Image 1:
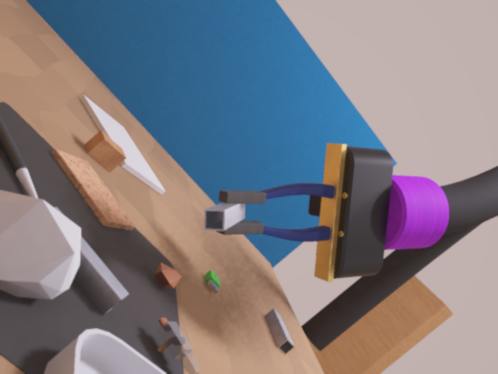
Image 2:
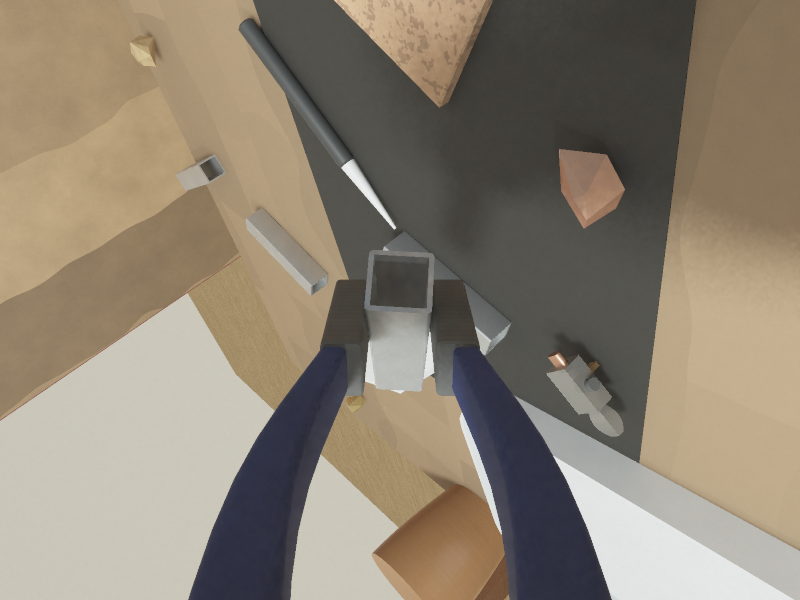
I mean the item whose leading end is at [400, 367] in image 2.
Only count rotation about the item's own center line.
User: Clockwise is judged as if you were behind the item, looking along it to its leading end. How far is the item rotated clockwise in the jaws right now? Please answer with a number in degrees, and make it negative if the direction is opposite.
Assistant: 4

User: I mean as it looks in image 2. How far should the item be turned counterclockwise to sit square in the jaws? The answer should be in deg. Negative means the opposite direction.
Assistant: 4

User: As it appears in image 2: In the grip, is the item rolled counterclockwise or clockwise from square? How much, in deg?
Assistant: clockwise, 4°
